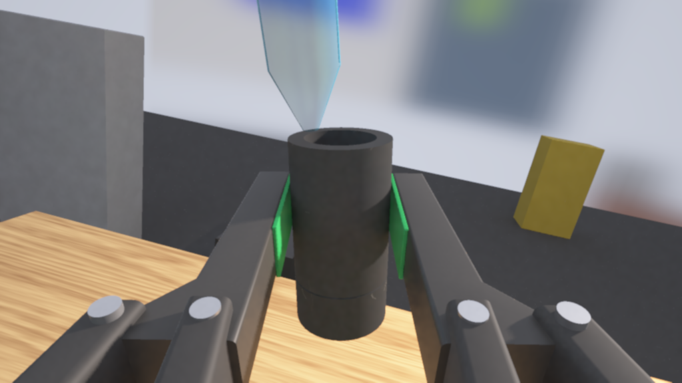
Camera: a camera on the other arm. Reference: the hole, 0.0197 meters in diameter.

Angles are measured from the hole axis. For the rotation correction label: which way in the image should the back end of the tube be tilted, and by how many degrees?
Right, 3°

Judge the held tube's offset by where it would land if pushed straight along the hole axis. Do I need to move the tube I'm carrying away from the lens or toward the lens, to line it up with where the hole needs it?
I need to move it away from the lens.

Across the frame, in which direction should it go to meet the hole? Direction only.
right

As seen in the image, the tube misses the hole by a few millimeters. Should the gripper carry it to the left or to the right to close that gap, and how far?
To the right, 7.7 mm

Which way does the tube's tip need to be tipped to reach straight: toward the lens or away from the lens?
Toward the lens, by 11°.

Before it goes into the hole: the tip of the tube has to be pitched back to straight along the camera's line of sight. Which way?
Toward the lens

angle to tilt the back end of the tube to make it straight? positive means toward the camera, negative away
-11°
